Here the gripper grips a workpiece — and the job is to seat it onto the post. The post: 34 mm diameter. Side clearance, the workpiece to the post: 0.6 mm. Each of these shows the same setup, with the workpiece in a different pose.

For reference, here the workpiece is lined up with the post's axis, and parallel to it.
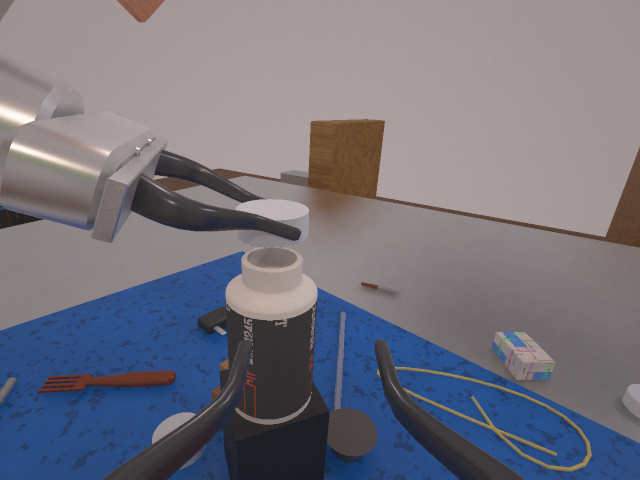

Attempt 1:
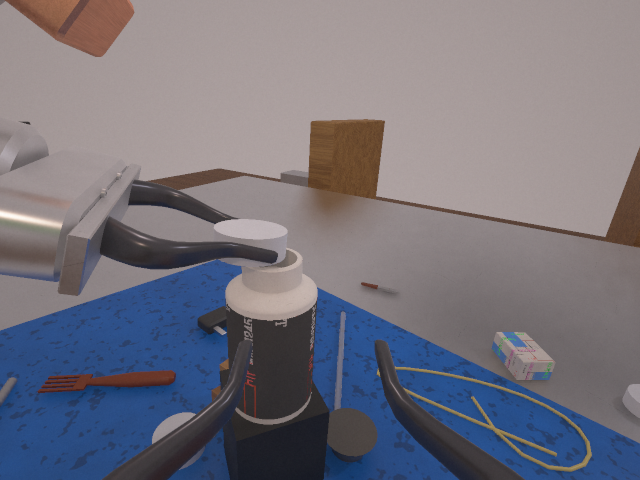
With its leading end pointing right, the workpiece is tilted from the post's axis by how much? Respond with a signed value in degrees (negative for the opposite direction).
-4
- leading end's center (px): (249, 253)
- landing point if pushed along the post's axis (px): (250, 259)

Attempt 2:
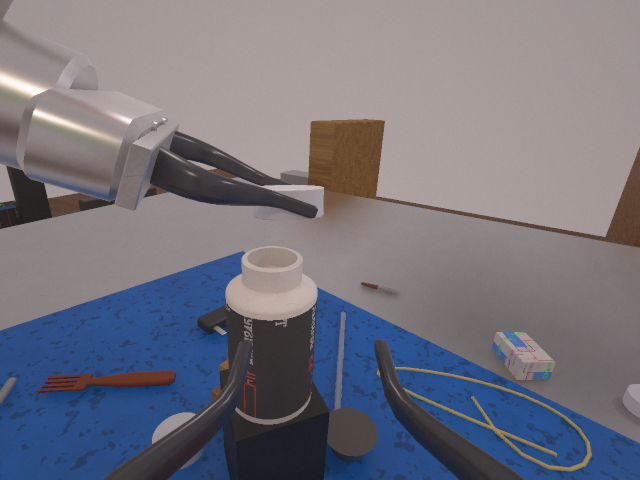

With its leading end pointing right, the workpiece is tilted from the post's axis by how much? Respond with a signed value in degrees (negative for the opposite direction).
2
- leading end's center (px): (287, 214)
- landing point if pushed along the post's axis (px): (286, 256)

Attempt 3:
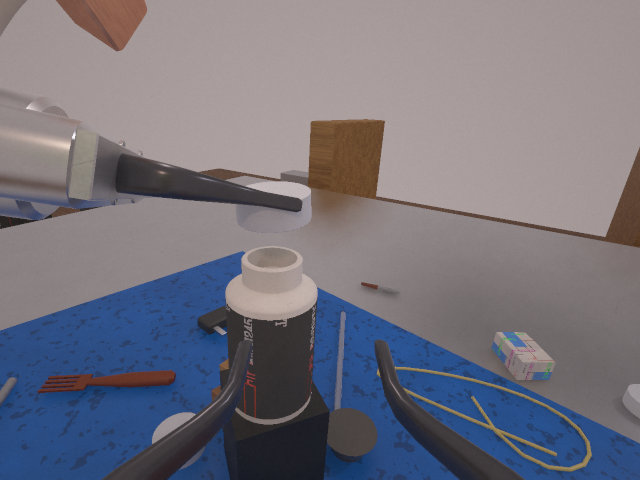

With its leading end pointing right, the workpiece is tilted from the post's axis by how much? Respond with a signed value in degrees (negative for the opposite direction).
4
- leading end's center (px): (274, 218)
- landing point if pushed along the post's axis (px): (274, 260)

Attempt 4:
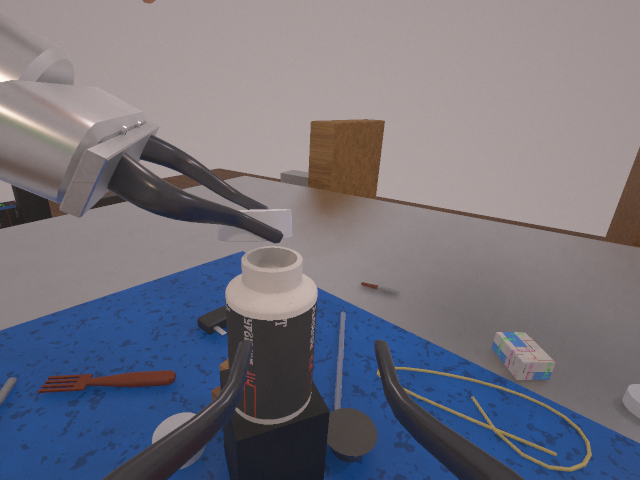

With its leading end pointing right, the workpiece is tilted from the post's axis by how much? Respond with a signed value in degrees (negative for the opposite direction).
2
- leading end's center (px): (255, 237)
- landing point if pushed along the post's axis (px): (256, 261)

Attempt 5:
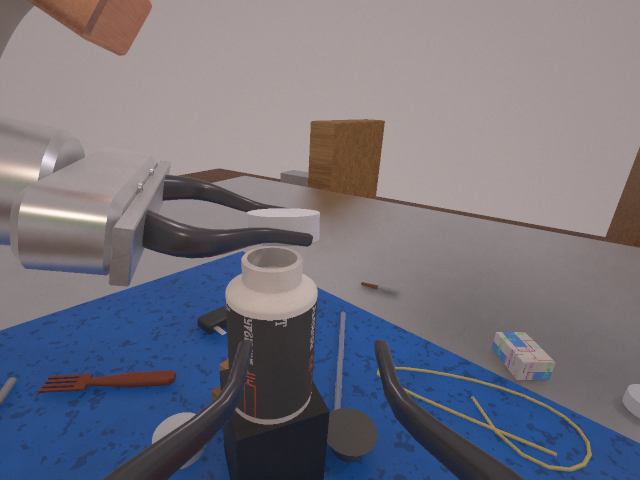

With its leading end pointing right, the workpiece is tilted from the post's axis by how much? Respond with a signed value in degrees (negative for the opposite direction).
2
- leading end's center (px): (283, 238)
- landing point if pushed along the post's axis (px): (283, 259)

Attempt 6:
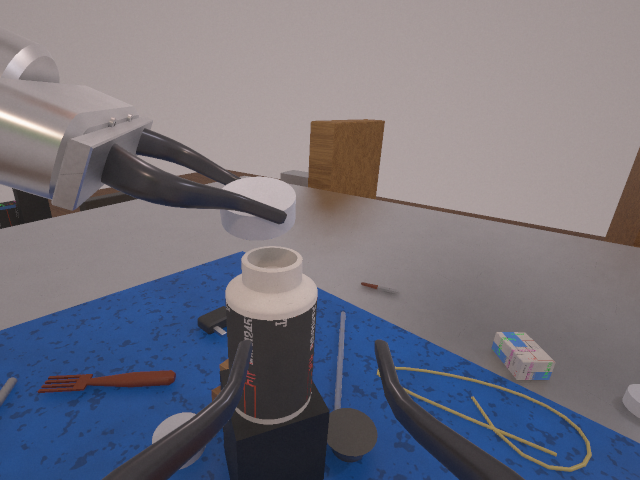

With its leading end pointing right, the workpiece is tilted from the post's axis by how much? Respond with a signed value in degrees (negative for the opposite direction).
2
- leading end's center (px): (258, 218)
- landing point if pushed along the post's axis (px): (259, 258)

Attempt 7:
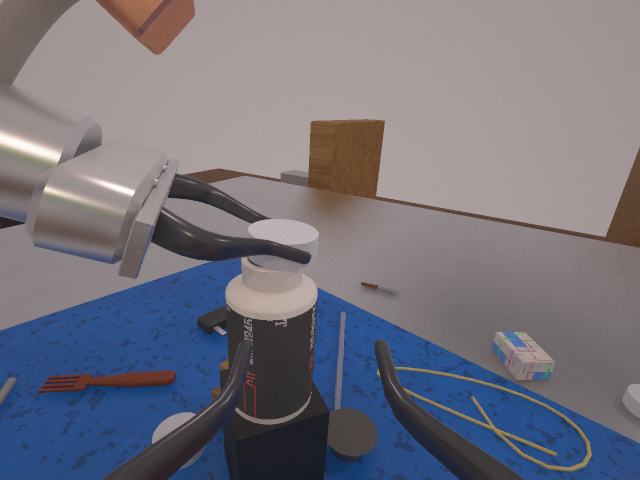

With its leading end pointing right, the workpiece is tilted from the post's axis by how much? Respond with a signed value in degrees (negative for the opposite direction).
-3
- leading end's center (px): (281, 254)
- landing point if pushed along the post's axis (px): (281, 257)
